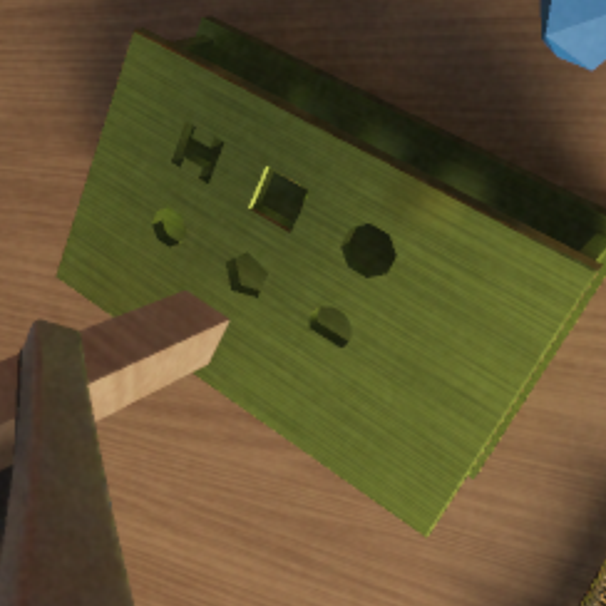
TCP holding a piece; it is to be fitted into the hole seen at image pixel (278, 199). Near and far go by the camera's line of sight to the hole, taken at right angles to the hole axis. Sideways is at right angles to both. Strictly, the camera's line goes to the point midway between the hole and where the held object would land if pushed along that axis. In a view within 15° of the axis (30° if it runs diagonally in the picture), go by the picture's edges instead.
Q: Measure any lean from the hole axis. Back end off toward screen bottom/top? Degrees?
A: Toward screen top, 3.7°

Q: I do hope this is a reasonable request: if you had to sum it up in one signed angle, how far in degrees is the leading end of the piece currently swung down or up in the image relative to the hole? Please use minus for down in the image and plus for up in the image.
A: -3.7°

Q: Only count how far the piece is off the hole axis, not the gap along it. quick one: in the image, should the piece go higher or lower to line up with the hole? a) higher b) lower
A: a

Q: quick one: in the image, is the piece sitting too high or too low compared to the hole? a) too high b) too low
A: b

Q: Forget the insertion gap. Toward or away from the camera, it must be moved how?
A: Away from the camera

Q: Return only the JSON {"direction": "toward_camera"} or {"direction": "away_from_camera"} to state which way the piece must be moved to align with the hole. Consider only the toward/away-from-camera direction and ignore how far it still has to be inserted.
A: {"direction": "away_from_camera"}

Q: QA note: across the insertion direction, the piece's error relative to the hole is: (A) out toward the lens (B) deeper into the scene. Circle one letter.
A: A

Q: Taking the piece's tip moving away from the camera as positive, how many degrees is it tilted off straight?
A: 5.3°
